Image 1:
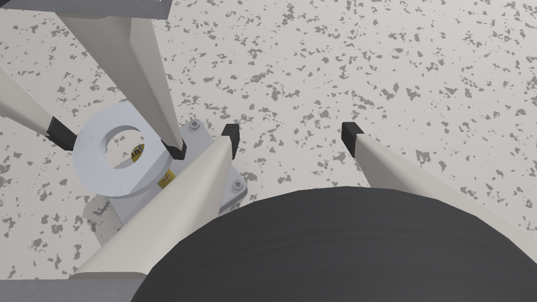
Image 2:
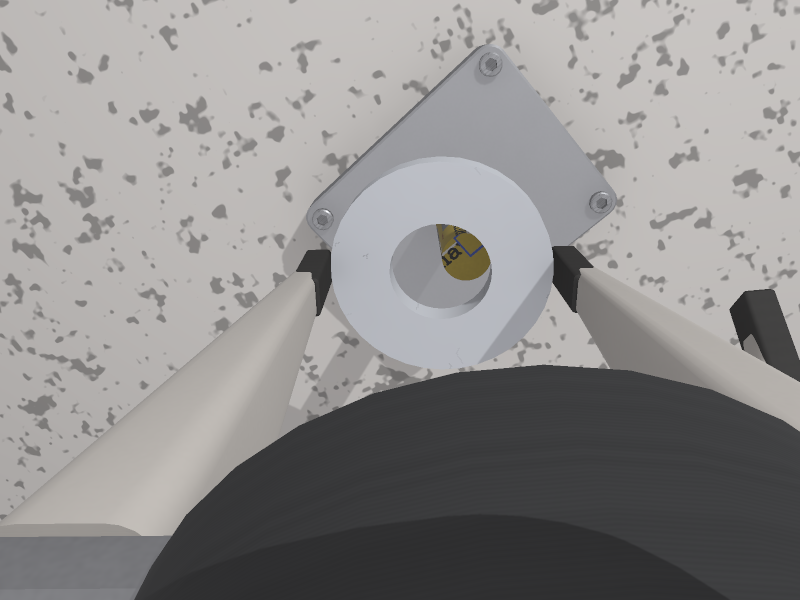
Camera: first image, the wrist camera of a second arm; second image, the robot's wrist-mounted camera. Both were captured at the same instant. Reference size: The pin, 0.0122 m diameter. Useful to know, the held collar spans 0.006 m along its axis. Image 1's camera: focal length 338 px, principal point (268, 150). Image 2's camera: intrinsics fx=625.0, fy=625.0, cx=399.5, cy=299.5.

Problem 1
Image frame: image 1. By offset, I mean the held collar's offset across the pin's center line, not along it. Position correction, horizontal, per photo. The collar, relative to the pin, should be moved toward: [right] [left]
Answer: Right

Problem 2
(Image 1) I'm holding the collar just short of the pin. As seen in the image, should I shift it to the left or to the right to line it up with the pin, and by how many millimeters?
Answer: To the right, 6.5 mm

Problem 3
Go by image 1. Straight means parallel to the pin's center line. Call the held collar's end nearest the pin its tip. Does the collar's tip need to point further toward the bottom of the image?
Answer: Yes

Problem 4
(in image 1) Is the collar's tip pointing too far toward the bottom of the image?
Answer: No

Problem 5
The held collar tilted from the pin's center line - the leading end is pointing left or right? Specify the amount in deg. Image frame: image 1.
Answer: Right, 5°

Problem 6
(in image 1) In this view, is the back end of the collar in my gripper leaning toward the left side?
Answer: Yes
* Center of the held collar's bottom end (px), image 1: (127, 150)
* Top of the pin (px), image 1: (142, 154)
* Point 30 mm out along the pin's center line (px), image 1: (119, 130)
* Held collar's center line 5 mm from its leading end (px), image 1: (122, 147)
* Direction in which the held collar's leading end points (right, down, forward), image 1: [0.08, 0.33, 0.94]
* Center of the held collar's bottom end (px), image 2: (441, 263)
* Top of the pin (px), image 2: (466, 257)
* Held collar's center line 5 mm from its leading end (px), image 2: (440, 271)
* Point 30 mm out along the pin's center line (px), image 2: (480, 302)
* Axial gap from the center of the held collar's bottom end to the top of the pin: 4.4 mm
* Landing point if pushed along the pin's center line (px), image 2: (440, 258)
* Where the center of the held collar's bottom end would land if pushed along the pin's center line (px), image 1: (130, 153)

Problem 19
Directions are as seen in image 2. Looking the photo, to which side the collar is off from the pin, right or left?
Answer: Left

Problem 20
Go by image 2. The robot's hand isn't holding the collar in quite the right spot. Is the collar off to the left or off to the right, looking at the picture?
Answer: It's off to the left.

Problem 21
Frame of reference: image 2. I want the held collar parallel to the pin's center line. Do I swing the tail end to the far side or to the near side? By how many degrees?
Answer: Near side, 2°
